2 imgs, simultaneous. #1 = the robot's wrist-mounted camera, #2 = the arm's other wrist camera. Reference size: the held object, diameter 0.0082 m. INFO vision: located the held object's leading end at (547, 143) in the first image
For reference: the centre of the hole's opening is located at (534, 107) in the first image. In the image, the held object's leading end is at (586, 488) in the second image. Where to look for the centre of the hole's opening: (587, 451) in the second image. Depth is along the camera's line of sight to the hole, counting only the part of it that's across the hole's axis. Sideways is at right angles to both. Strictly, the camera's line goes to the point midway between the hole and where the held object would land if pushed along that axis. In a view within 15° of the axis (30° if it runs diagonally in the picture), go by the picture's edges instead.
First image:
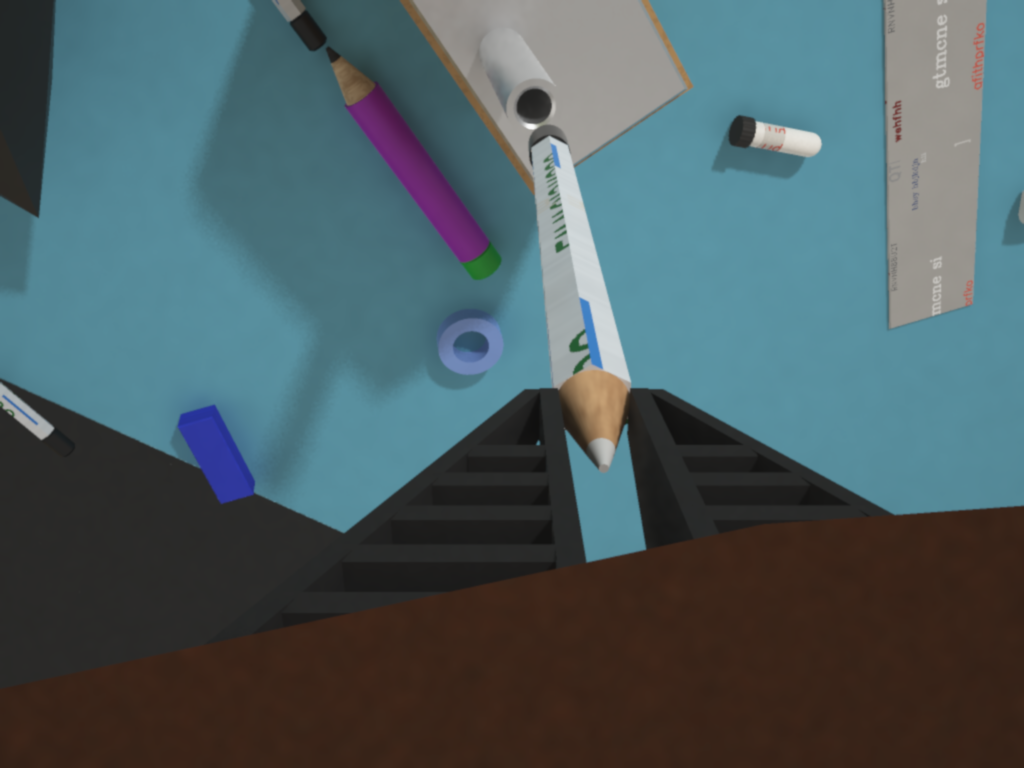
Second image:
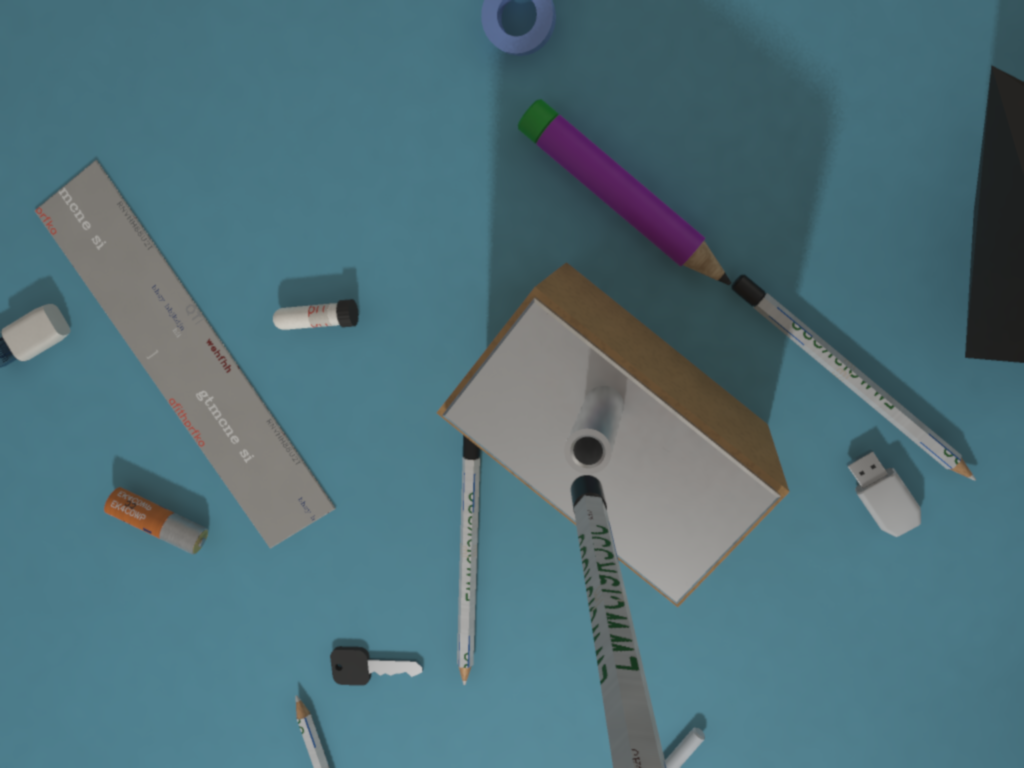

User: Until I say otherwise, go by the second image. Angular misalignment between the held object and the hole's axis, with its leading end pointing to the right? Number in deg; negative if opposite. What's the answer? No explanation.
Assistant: -11
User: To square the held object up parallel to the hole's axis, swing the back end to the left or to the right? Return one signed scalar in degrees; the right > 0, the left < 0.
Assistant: -11
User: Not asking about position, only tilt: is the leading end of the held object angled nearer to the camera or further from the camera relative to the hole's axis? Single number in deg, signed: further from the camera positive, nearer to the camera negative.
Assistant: -1
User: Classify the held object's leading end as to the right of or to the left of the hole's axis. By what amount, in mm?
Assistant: Right, 2.7 mm
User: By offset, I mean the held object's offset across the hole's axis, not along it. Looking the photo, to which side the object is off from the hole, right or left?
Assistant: Right
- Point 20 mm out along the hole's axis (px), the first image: (550, 134)
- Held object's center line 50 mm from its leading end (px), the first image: (558, 206)
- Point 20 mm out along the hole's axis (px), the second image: (580, 473)
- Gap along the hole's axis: 29.8 mm
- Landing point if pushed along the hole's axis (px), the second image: (597, 453)
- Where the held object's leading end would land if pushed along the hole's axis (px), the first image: (524, 102)
